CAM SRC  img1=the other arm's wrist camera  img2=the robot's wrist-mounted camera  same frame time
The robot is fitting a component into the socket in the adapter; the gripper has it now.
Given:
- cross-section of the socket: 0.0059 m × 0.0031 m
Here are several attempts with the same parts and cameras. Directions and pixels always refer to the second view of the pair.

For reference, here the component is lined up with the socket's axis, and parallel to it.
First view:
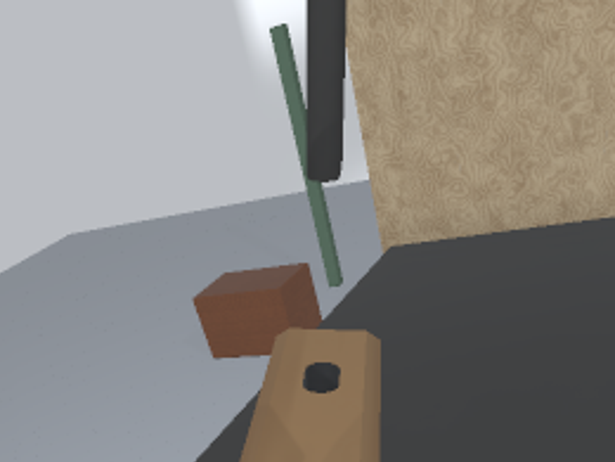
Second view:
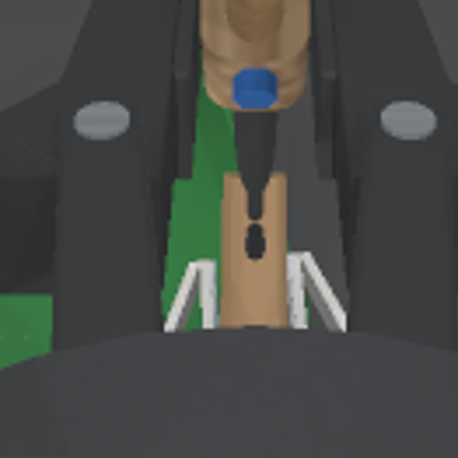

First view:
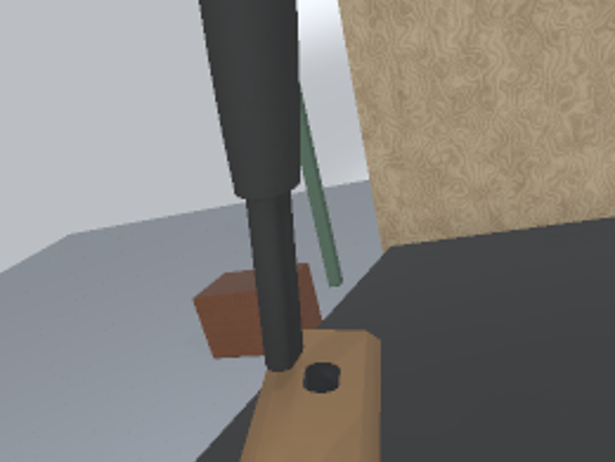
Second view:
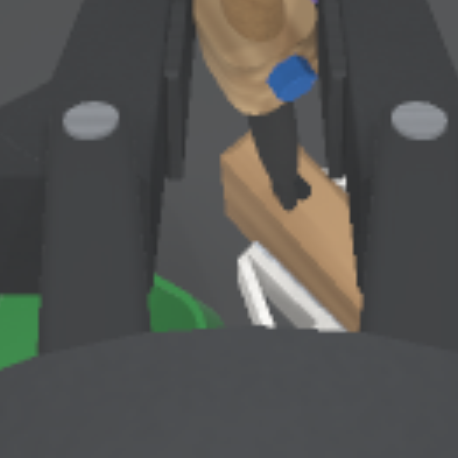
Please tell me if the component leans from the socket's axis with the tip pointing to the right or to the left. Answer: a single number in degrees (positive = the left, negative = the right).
-3

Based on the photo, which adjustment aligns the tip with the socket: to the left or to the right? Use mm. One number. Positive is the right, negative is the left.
1.7

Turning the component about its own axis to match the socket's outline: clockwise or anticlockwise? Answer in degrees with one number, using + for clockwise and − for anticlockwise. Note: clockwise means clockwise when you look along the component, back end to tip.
-11
